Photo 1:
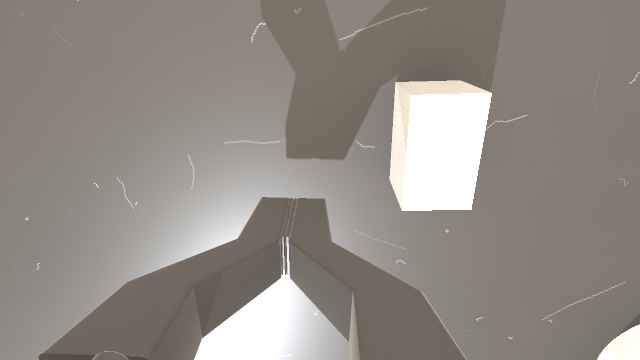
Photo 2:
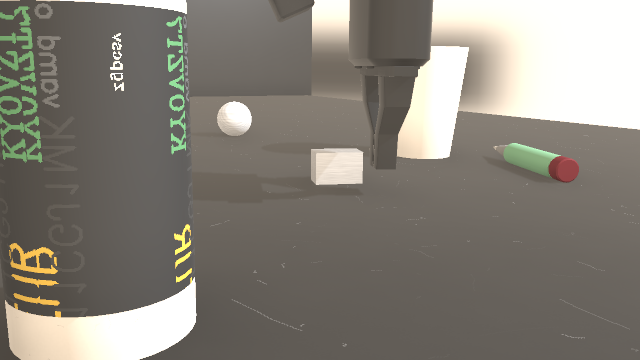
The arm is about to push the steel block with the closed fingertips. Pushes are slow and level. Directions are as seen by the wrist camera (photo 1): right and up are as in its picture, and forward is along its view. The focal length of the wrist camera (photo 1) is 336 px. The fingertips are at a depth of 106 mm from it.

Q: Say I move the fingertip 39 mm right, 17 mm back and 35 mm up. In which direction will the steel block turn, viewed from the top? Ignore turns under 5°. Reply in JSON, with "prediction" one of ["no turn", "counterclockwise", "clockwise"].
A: {"prediction": "clockwise"}

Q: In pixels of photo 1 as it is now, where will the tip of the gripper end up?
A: (436, 90)

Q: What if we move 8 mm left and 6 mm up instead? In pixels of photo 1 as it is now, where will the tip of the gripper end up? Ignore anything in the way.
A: (268, 196)

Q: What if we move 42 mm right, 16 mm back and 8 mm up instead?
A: (444, 191)
